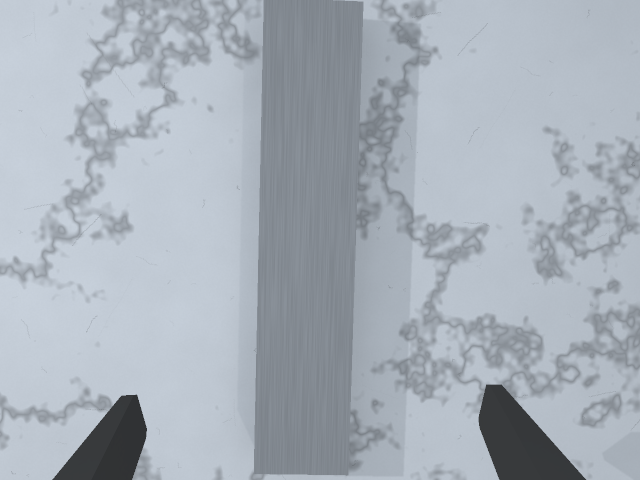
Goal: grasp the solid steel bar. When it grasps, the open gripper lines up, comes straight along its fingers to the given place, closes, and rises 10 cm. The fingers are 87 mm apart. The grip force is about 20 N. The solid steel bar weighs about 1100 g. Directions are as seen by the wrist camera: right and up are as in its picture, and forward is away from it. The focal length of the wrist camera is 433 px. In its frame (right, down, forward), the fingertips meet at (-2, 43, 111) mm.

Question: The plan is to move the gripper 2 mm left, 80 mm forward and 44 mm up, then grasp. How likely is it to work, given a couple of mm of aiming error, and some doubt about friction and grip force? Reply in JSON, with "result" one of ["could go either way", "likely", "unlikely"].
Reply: {"result": "could go either way"}
